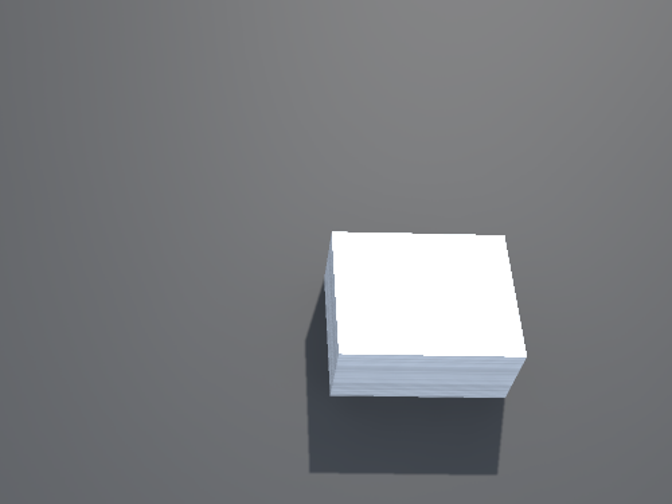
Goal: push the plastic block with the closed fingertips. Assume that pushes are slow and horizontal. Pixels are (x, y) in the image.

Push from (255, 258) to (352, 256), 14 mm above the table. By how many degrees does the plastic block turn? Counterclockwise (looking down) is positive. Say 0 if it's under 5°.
-17

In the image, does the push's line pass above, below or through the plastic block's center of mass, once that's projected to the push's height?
Above it

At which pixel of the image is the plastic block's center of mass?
(418, 314)
